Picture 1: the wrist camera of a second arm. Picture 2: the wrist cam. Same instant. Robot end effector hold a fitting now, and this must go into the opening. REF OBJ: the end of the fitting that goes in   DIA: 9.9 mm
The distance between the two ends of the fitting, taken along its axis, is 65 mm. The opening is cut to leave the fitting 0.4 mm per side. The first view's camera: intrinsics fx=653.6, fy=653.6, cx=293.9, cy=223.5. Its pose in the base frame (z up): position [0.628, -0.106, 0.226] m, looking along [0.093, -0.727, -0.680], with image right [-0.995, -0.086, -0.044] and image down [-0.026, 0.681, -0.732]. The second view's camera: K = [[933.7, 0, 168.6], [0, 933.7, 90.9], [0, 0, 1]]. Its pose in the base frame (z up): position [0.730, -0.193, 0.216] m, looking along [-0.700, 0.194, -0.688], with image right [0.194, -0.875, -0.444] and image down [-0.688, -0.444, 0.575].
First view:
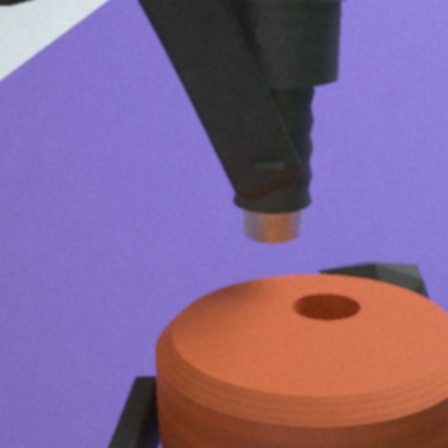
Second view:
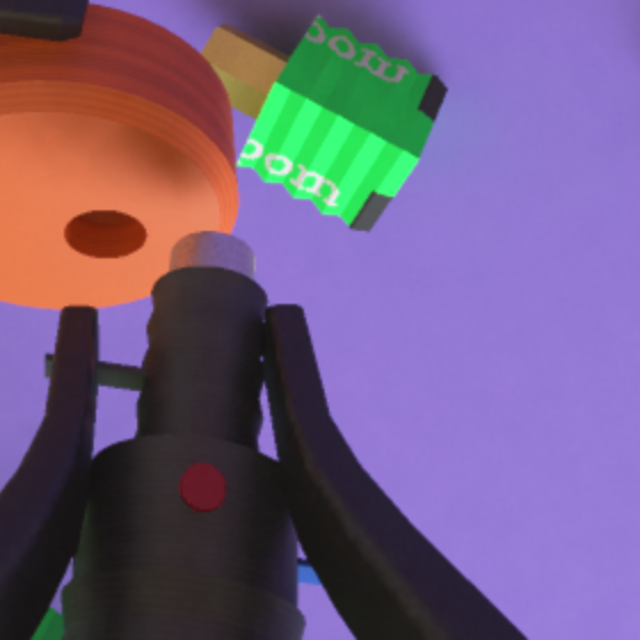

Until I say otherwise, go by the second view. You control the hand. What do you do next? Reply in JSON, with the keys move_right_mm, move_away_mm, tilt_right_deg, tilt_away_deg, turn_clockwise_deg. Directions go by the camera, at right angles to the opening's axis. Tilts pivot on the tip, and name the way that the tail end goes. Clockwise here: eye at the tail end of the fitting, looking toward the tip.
{"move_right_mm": -13.1, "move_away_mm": 7.5, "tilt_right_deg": 6, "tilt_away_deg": 0, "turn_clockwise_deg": 0}
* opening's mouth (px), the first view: (326, 306)
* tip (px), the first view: (272, 232)
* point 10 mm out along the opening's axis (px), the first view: (327, 244)
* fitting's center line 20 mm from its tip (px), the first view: (272, 115)
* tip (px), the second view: (213, 255)
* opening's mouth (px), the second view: (105, 235)
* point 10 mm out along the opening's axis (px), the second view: (102, 303)
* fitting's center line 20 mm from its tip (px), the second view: (198, 420)
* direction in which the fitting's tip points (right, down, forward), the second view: [0.11, -0.72, 0.69]
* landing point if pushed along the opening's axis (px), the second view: (210, 198)
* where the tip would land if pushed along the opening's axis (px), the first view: (272, 278)
